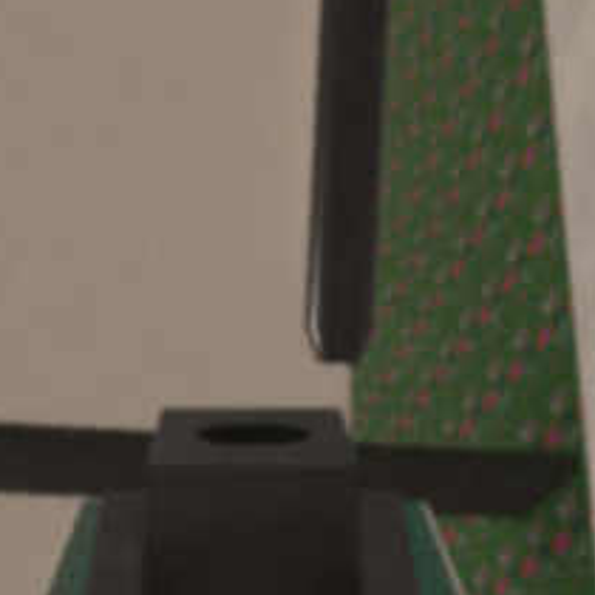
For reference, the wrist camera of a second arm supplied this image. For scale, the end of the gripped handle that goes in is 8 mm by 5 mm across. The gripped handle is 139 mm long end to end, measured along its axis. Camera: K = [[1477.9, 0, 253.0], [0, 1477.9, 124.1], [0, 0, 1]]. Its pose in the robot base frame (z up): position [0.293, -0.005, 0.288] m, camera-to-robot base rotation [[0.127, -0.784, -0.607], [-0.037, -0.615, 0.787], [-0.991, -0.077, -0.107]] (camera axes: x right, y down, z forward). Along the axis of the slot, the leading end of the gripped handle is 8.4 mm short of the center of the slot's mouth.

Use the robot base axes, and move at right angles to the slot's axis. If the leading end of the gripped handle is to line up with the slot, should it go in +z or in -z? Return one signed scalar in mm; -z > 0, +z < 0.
-9.3

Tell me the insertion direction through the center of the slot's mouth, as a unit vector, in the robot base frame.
[-0.80, -0.60, -0.07]

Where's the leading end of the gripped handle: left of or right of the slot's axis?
right

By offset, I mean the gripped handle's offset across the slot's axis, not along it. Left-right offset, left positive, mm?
-9.5 mm

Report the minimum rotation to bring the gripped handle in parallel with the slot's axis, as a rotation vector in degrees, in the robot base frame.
[2, -2, -3]

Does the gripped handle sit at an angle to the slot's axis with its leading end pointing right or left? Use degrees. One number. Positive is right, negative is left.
-2

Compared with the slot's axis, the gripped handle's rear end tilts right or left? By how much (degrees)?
right, 2 degrees

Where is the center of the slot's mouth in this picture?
(253, 434)

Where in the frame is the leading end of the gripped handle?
(337, 362)

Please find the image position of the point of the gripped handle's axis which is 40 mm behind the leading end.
(354, 8)

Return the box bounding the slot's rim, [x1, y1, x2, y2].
[195, 423, 311, 445]

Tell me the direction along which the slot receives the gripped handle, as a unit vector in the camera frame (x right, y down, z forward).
[-0.01, 1.00, 0.02]

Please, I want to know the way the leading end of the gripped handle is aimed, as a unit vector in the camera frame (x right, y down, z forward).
[-0.05, 1.00, -0.03]

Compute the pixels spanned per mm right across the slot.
8.8

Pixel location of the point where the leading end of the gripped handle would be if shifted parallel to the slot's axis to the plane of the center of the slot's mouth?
(337, 436)

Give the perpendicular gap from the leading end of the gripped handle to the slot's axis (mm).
9.5 mm
